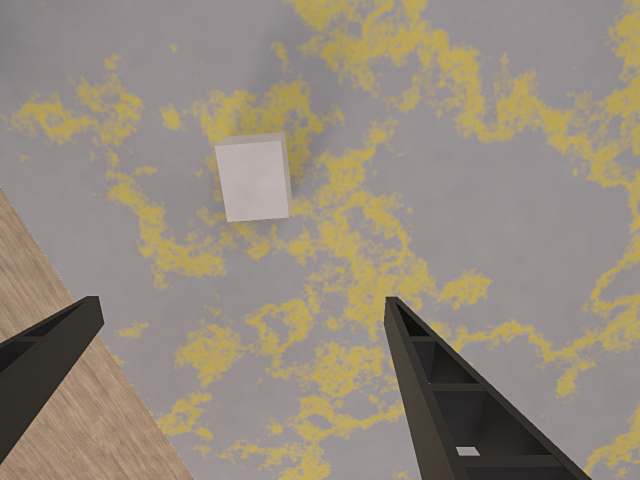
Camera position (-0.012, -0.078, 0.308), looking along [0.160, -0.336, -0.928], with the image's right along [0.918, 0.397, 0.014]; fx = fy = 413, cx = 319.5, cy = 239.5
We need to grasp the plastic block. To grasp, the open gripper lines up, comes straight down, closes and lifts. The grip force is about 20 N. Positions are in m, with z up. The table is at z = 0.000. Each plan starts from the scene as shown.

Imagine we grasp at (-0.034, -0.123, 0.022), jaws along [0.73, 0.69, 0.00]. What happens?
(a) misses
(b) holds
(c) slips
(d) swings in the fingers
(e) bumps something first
c

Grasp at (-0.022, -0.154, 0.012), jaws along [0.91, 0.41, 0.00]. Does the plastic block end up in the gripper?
Yes

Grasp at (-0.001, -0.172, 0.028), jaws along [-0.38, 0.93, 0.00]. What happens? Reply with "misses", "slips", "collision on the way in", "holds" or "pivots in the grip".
collision on the way in
